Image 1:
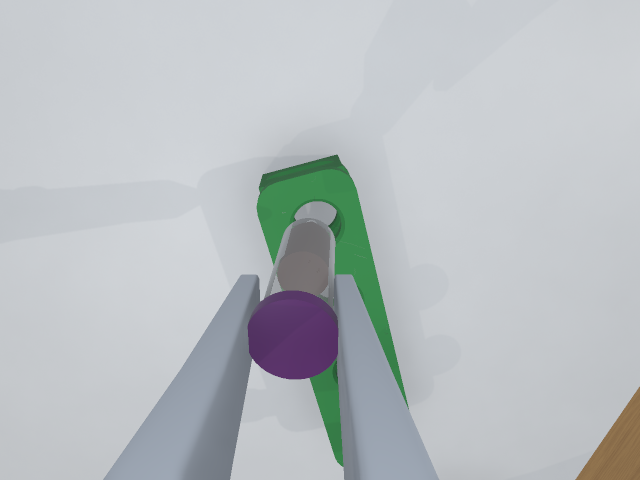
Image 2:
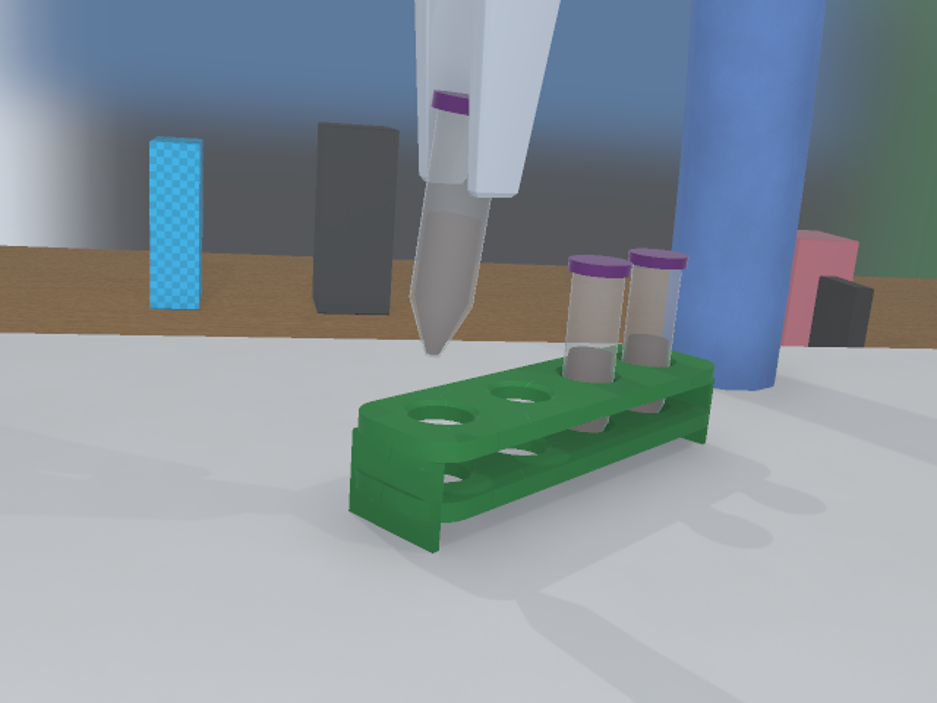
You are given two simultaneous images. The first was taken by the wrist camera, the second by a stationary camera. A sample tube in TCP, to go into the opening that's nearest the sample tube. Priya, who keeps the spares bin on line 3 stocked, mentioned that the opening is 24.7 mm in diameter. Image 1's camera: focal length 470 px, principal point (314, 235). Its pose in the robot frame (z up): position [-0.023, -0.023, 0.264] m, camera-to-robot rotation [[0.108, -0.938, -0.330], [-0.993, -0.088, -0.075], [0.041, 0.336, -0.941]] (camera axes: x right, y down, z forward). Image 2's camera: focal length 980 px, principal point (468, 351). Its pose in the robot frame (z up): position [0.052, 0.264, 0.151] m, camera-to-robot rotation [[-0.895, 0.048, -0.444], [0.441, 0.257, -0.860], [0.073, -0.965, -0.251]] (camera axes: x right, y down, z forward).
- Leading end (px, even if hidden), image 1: (311, 225)
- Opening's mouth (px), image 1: (317, 225)
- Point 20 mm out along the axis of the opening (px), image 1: (319, 239)
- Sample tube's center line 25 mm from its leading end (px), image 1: (307, 248)
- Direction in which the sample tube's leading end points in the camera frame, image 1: [0.05, -0.38, 0.92]
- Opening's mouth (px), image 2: (441, 411)
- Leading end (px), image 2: (432, 355)
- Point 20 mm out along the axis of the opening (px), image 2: (445, 358)
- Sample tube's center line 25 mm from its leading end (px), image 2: (443, 286)
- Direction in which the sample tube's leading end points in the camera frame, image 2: [-0.16, 0.94, 0.30]
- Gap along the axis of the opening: 2.3 cm
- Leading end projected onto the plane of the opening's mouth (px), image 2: (428, 417)
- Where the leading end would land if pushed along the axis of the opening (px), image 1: (309, 211)
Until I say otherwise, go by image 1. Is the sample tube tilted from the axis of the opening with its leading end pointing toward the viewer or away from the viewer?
Toward
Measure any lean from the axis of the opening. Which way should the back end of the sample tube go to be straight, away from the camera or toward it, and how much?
Toward the camera, 2 degrees.
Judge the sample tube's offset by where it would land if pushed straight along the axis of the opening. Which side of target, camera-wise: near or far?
Near.
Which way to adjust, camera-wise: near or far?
Far.
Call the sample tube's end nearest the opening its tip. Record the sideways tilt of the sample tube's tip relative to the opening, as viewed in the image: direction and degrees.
Right, 6°
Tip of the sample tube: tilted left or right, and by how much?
Right by 6°
